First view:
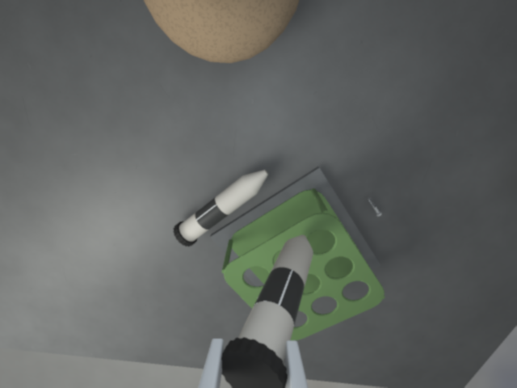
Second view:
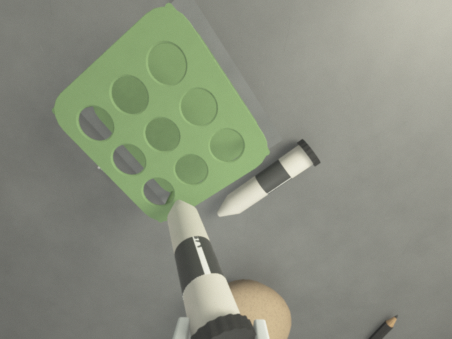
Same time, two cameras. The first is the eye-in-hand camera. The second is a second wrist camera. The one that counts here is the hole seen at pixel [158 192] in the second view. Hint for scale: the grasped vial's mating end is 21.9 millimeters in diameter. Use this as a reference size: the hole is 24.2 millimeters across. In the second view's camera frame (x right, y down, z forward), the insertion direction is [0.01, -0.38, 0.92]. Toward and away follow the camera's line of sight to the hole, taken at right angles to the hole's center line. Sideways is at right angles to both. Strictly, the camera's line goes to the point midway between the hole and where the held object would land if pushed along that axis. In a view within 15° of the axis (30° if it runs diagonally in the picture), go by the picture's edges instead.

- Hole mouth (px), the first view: [321, 242]
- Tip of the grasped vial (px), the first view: [302, 237]
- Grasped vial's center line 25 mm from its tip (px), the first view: [296, 255]
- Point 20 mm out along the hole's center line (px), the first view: [327, 258]
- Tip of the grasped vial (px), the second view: [178, 202]
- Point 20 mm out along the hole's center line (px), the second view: [150, 206]
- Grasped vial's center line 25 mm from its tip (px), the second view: [184, 221]
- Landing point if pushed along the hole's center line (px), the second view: [179, 200]
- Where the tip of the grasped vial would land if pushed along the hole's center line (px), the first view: [302, 235]
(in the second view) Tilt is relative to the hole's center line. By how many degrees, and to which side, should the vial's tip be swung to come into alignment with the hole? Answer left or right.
19 degrees, right
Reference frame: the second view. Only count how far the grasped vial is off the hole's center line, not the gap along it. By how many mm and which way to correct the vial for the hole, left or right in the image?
18 mm left
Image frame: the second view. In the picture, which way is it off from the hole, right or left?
right
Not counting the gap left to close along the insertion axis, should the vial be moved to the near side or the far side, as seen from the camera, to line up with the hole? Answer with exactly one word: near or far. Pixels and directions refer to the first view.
far
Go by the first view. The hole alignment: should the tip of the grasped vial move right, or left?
Right
